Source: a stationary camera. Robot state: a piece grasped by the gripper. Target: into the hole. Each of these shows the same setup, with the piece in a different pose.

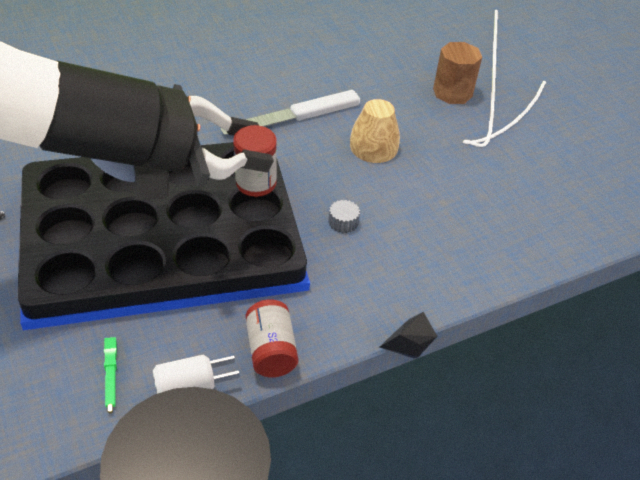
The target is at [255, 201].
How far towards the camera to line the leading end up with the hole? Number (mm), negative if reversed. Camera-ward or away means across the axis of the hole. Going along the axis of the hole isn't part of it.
-6.9
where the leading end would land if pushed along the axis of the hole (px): [256, 207]
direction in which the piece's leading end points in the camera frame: [-0.04, 0.64, 0.77]

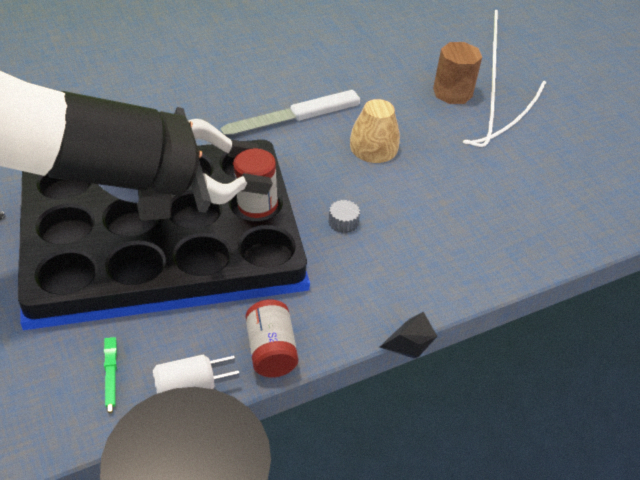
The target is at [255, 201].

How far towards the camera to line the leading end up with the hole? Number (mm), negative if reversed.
-7.4
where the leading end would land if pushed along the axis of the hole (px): [257, 208]
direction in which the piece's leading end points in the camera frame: [0.00, 0.69, 0.73]

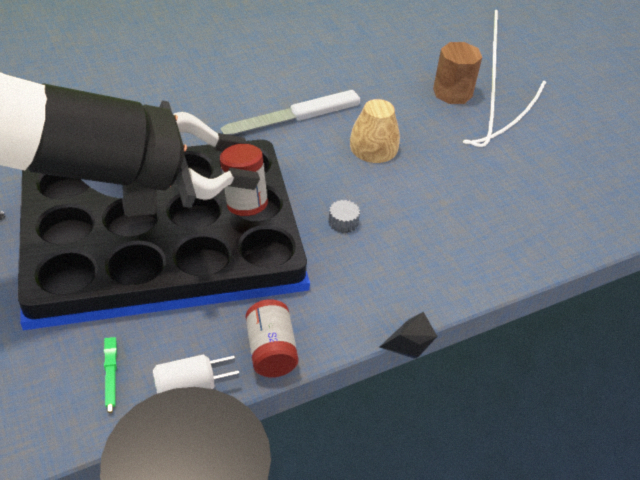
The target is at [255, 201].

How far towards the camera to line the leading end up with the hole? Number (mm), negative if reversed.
-18.8
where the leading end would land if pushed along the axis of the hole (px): [247, 218]
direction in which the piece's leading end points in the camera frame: [0.05, 0.79, 0.61]

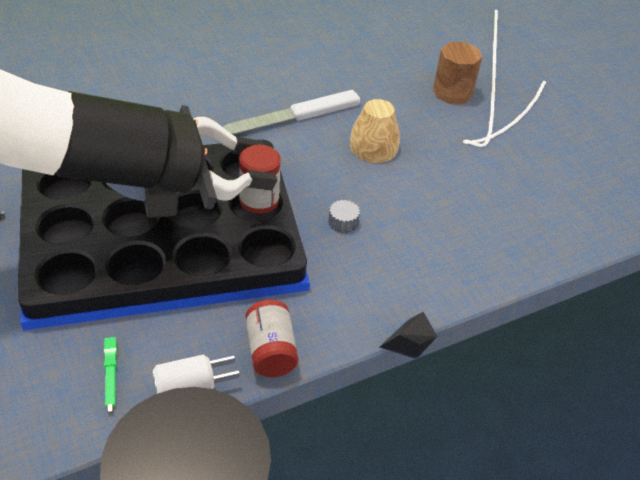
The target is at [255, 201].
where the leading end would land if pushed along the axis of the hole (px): [259, 201]
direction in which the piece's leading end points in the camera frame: [-0.07, 0.69, 0.72]

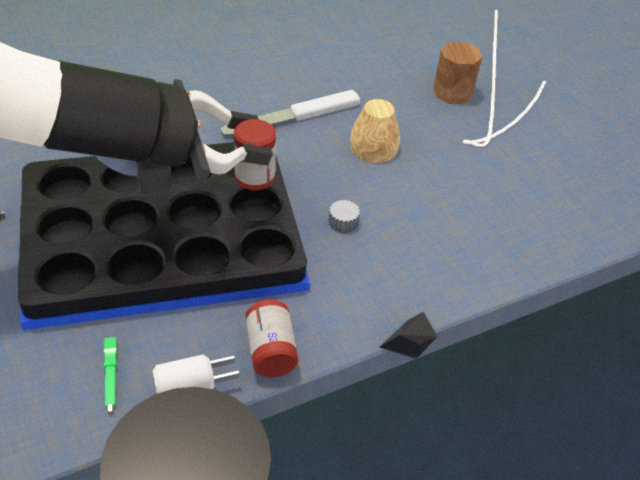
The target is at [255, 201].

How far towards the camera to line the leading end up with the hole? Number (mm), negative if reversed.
2.8
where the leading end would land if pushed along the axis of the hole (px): [255, 199]
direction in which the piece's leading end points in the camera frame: [-0.06, 0.69, 0.72]

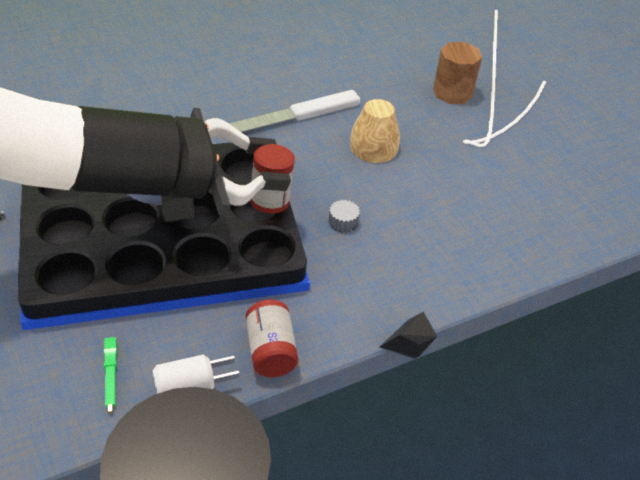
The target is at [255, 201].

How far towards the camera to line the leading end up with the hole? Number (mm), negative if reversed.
-2.4
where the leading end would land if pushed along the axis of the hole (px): [269, 203]
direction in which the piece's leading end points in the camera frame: [-0.13, 0.74, 0.66]

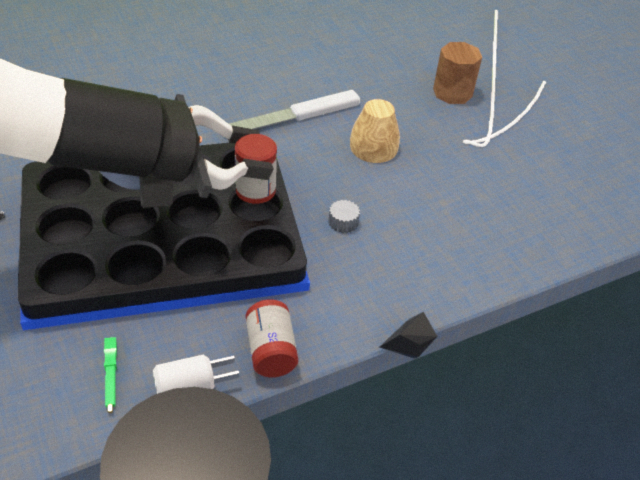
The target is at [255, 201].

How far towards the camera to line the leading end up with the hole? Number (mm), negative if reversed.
0.0
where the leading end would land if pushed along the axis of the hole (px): [255, 201]
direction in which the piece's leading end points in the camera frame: [-0.06, 0.69, 0.72]

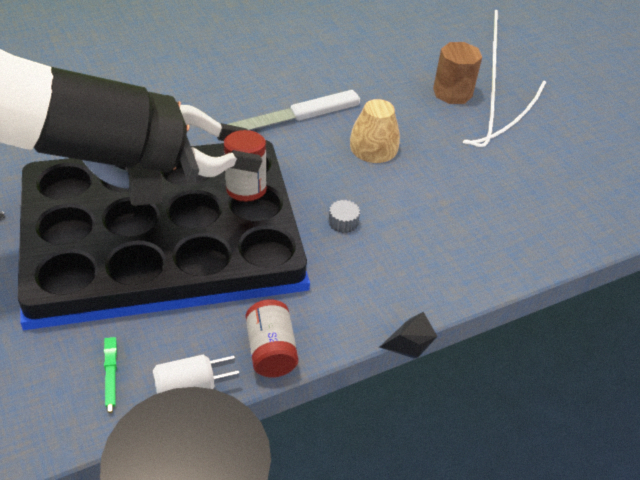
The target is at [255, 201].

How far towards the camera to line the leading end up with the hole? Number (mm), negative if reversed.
-1.2
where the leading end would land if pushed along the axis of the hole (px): [246, 202]
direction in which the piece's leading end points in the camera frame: [-0.03, 0.78, 0.63]
